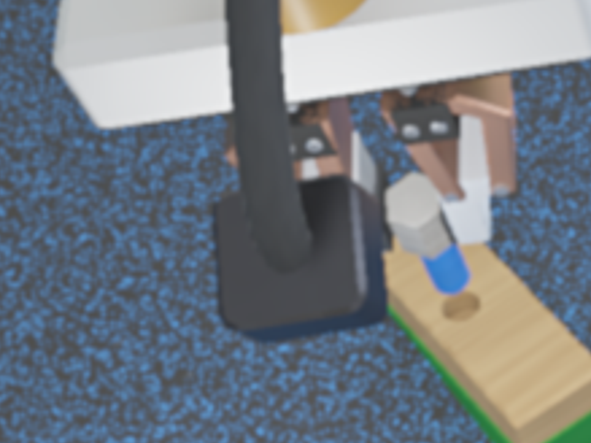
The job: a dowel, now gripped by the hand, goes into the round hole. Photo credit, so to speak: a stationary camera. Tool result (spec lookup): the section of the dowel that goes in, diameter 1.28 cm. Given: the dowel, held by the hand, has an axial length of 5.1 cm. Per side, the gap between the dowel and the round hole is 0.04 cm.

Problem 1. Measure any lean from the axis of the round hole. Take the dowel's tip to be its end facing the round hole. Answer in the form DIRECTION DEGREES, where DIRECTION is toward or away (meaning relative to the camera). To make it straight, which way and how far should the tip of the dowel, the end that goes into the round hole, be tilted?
toward 9
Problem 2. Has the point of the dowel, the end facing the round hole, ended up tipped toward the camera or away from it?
Away from it
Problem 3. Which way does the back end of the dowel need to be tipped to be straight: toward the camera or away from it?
The back end needs to be tipped away from the camera.
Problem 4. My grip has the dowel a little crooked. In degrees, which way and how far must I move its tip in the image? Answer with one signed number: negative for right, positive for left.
6°
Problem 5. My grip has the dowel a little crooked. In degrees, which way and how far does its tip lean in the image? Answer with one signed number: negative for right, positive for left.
-6°
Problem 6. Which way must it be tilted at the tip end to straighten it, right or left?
left
